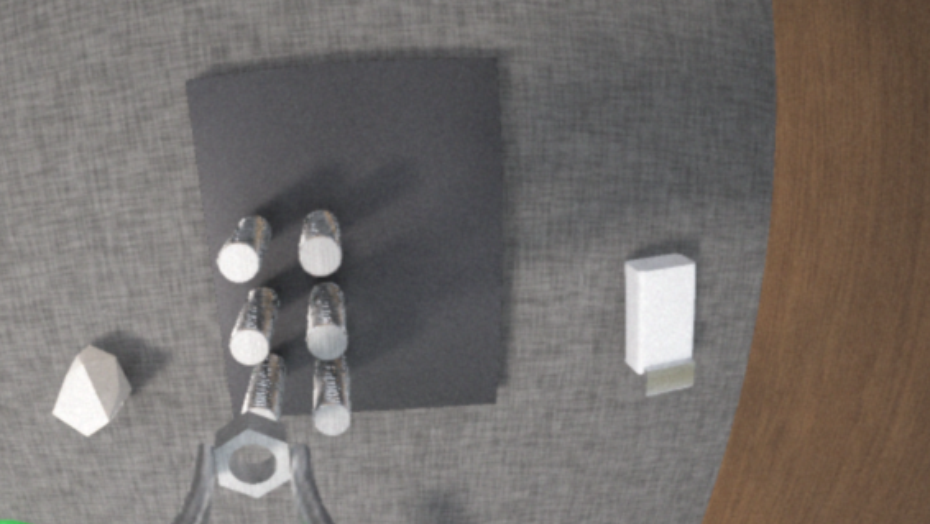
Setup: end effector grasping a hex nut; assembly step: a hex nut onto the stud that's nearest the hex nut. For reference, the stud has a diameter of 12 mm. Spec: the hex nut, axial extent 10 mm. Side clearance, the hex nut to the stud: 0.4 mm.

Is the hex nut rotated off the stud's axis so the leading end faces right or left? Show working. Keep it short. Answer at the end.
Leading end at (252, 444)
10 mm back along its center line: (252, 464)
If it were straight, that would be at (248, 464)
The difference has a component of 4.1 px right
At about 3.78 px/mm, that's 4.1 / 3.78 = 1.1 mm
Its rear end leans asin(1.1 / 10) = 6° that way, so its leading end points left
Final answer: Left

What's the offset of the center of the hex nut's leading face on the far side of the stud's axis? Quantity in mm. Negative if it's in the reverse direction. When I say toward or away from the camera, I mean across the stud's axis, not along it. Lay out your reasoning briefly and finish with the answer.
Leading end at (252, 444), stud at (259, 423)
Gap along the axis ≈ 18.6 mm
Pushed straight on, it lands at (259, 411)
Its miss has a component of 11.7 px toward the camera
Scale that way ≈ 2.81 px/mm
Offset = 11.7 / 2.81 = 4.2 mm
Final answer: -4.2
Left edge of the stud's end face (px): (241, 420)
